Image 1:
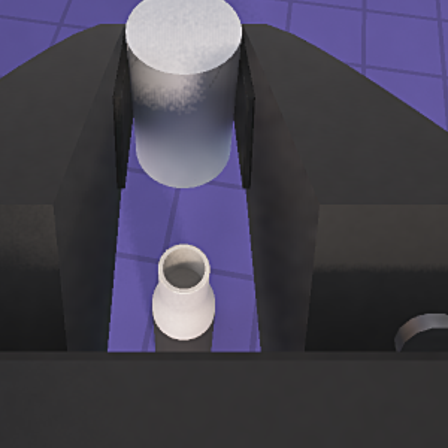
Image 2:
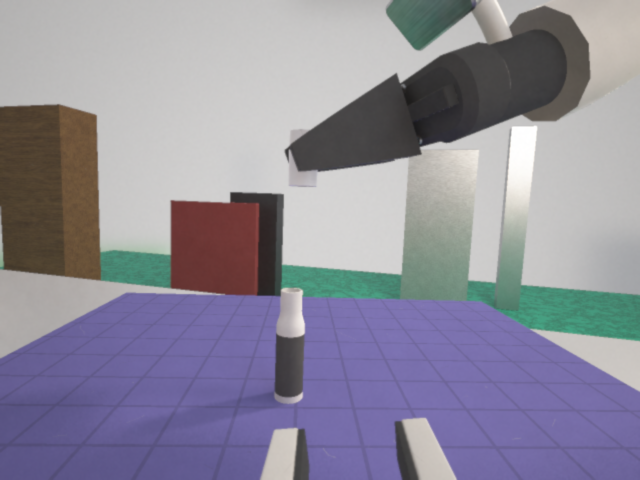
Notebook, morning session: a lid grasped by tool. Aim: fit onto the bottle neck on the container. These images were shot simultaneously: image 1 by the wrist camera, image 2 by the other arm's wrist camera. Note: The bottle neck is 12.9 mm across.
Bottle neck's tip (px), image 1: (183, 268)
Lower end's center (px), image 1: (183, 147)
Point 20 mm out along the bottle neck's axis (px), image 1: (184, 231)
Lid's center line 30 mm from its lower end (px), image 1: (183, 34)
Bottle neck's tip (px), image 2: (291, 290)
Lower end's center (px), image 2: (302, 186)
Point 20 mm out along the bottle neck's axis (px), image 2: (292, 257)
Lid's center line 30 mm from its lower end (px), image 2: (304, 134)
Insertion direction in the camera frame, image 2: [-0.04, 0.99, 0.11]
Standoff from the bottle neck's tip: 62 mm
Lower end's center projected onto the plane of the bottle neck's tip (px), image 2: (299, 290)
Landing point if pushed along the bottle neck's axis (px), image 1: (182, 286)

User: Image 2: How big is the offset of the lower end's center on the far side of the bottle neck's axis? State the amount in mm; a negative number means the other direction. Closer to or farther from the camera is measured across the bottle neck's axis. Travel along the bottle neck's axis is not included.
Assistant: 0
